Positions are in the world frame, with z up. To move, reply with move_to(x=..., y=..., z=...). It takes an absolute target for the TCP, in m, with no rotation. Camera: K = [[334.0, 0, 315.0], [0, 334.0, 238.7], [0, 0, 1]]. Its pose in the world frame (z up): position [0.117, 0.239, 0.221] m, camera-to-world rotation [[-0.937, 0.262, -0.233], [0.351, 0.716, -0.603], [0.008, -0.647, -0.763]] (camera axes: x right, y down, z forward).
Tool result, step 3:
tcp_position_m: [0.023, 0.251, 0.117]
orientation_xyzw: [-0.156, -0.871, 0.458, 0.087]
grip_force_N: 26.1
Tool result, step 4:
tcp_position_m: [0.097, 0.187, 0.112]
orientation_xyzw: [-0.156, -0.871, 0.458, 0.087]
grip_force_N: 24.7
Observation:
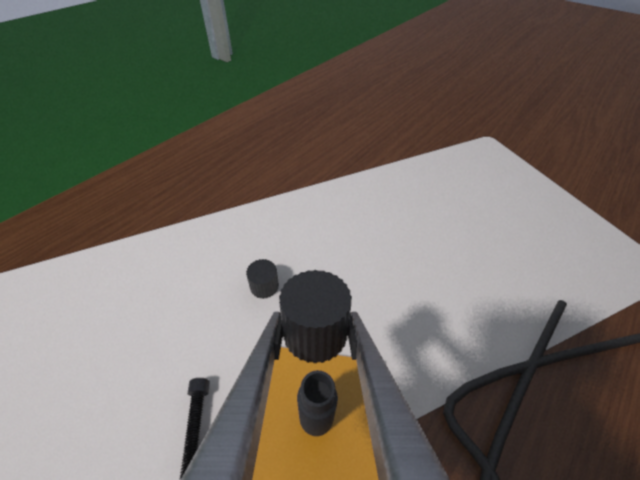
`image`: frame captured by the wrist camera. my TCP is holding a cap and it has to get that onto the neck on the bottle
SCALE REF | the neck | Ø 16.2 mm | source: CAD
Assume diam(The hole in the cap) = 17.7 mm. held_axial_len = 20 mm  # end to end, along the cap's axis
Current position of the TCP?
[0.097, 0.187, 0.112]

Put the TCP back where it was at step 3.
move_to(x=0.023, y=0.251, z=0.117)

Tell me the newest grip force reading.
24.7 N

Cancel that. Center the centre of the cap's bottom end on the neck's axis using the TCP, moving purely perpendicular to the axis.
move_to(x=0.097, y=0.191, z=0.112)
